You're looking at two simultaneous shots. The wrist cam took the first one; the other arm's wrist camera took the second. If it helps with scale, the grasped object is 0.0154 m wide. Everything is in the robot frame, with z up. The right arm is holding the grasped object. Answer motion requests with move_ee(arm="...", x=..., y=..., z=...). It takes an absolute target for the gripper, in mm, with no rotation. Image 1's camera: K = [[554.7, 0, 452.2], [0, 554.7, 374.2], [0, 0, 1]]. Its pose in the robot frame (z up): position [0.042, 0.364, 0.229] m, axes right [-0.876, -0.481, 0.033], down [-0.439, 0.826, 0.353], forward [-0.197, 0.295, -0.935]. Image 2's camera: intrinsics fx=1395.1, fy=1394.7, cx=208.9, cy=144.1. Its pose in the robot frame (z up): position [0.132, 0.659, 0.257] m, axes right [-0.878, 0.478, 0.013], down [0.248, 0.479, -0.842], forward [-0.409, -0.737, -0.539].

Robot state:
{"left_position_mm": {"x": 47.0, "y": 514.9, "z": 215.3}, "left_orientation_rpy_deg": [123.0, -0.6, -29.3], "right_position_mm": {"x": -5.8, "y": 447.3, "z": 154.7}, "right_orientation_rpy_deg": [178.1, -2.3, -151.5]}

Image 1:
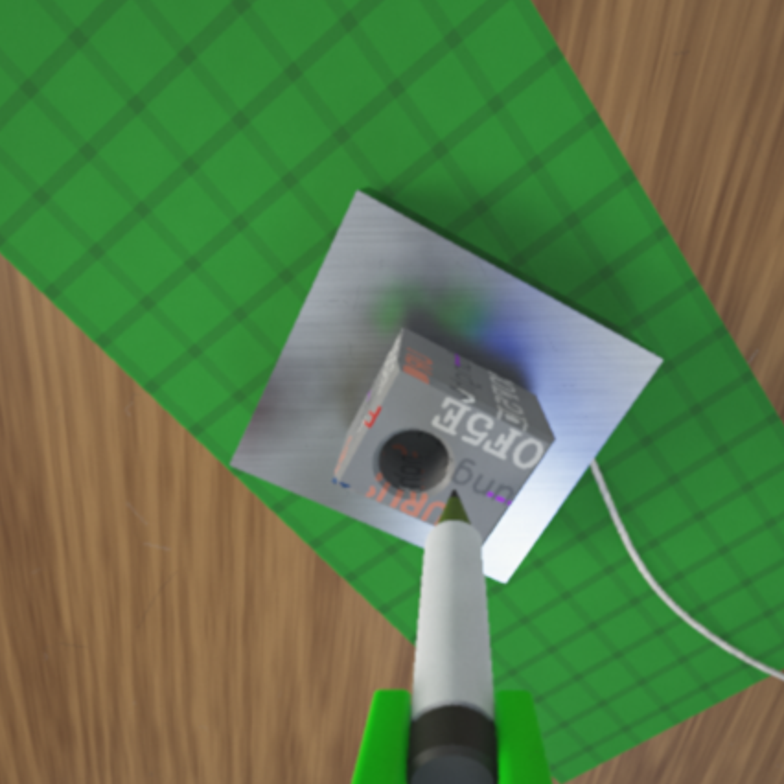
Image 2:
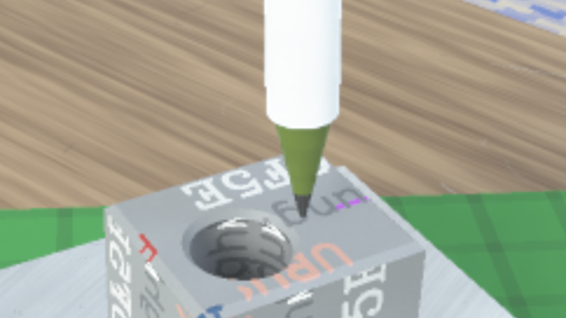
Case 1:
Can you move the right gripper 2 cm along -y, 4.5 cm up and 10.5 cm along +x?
move_ee(arm="right", x=99.2, y=427.3, z=199.7)
